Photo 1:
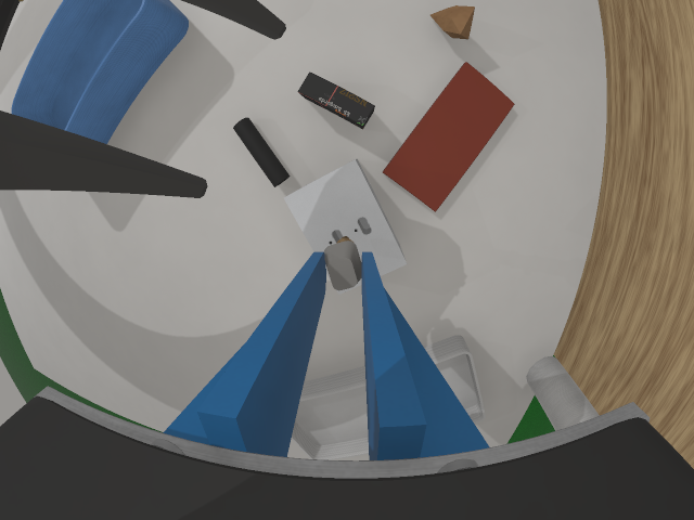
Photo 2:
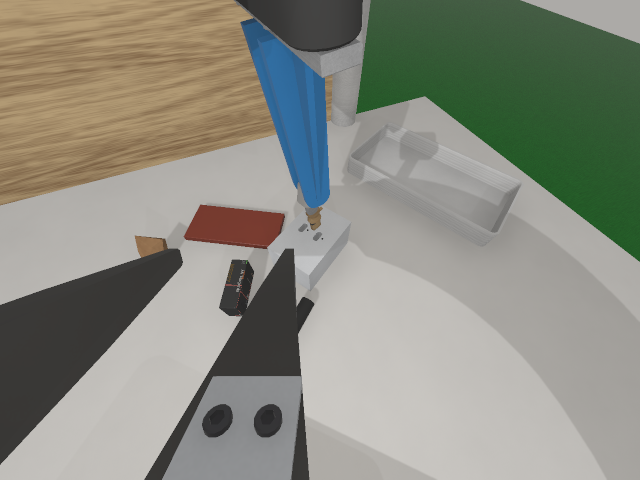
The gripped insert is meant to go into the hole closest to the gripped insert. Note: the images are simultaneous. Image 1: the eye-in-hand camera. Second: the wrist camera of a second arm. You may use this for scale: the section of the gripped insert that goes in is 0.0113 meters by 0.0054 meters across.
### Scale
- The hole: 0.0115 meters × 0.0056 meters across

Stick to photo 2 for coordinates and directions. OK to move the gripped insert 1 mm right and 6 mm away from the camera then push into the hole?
Not yet. That move goes the wrong way. Tilt the gripped insert's back end 6 degrees right, pivoting on its tip. Twist it 11 degrees counterclockwise, as seen from its back end. Shift the gripped insert 1 mm right and 6 mm toward the camera. Then push it straight in.
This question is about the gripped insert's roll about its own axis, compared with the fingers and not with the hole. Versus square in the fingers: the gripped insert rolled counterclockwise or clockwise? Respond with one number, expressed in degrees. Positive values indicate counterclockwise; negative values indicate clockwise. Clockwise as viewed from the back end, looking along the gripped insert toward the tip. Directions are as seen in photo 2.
16
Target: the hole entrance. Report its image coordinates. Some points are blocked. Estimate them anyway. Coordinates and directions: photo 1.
(338, 238)
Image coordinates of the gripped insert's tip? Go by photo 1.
(346, 245)
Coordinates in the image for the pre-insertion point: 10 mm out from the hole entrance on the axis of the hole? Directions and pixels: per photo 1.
(337, 243)
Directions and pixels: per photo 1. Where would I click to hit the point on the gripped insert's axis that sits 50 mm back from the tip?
(343, 267)
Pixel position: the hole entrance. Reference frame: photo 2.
(317, 236)
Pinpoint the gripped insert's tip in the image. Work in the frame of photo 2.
(316, 226)
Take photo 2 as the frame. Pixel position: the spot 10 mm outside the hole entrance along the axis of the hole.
(317, 230)
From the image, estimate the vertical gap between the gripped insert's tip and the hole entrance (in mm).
9 mm
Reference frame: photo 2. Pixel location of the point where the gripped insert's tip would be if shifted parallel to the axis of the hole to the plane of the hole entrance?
(316, 231)
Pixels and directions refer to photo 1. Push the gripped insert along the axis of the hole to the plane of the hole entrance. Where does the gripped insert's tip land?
(347, 240)
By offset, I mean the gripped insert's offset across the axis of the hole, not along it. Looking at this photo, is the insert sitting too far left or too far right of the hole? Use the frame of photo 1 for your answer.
It's sitting too far right.
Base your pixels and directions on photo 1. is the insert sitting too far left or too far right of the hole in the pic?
too far right
